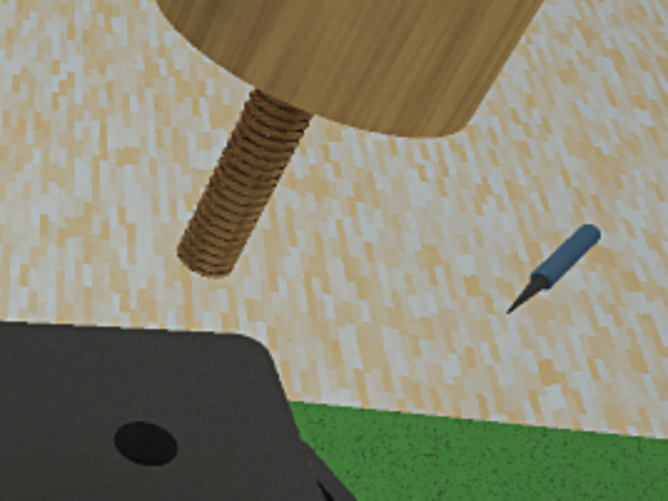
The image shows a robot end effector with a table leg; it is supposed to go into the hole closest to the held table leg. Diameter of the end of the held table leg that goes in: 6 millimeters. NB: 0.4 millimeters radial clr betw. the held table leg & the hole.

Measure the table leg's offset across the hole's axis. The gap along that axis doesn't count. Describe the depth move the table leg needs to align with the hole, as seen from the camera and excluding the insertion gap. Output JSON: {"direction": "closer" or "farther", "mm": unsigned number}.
{"direction": "closer", "mm": 7}
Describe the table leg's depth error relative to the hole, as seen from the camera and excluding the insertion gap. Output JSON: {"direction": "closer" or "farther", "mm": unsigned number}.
{"direction": "farther", "mm": 7}
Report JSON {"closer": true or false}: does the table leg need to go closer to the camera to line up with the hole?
{"closer": true}
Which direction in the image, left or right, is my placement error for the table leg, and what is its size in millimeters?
Right, 1 mm
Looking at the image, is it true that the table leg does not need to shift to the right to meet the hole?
Yes
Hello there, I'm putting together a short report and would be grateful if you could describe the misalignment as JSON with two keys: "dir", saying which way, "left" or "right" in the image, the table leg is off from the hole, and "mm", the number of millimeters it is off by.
{"dir": "right", "mm": 1}
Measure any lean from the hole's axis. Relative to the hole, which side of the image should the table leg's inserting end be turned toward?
Right
